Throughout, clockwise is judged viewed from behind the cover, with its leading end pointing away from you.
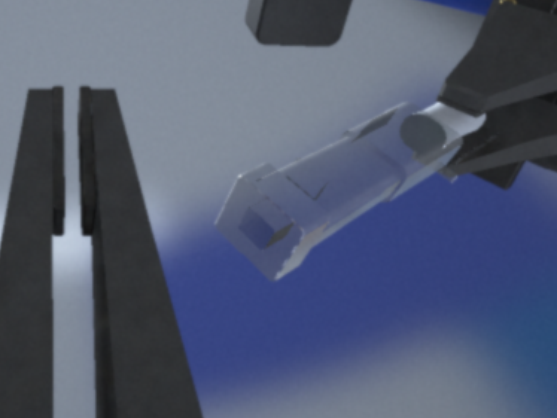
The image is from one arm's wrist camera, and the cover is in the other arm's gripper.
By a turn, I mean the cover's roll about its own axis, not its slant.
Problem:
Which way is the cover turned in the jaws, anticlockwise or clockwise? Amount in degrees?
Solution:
Anticlockwise, 11°
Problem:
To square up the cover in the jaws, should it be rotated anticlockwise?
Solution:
No
